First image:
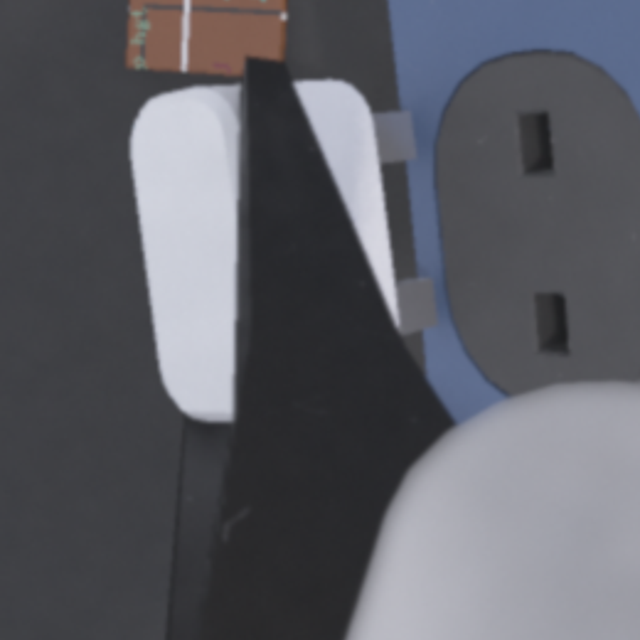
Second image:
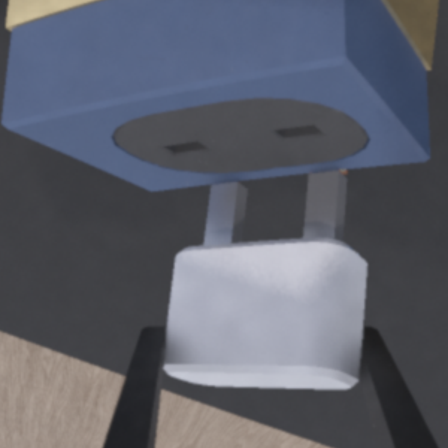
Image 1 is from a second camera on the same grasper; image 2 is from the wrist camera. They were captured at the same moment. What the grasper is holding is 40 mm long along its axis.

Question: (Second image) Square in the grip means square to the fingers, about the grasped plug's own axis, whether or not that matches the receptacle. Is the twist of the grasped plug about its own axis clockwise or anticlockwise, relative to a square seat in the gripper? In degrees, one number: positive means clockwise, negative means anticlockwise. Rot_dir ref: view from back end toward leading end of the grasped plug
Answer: -31

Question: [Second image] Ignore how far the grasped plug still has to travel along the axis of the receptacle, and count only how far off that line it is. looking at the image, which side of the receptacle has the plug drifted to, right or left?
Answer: right

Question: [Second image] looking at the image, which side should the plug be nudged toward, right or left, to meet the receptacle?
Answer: left

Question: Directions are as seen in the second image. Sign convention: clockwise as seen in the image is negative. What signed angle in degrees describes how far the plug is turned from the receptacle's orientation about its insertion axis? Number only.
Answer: 3

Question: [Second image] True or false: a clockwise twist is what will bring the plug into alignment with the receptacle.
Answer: True

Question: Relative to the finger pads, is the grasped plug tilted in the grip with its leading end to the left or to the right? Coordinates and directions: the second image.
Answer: right

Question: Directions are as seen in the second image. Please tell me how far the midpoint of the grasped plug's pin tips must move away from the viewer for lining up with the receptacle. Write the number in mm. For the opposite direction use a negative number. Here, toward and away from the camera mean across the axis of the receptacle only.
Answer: -19.6

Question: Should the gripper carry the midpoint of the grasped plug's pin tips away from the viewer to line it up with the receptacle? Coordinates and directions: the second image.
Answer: no

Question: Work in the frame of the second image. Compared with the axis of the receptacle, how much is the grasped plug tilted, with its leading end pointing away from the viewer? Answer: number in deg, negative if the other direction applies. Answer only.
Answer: 6

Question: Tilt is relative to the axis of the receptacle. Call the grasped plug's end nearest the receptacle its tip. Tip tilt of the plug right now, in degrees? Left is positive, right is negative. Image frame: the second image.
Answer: -5°

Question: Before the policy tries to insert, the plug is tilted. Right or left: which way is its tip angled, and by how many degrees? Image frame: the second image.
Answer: Right, 5 degrees
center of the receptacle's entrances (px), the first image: (542, 234)
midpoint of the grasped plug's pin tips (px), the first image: (415, 219)
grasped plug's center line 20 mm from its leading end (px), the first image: (314, 236)
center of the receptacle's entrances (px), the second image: (239, 141)
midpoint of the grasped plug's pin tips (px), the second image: (277, 179)
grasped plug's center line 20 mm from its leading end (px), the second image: (267, 275)
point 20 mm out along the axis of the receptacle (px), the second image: (237, 252)
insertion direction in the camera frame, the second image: [0.03, -1.00, 0.09]
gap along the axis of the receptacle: 1.2 mm
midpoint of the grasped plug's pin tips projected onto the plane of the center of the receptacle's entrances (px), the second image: (277, 173)
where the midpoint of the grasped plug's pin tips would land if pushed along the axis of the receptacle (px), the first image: (421, 217)
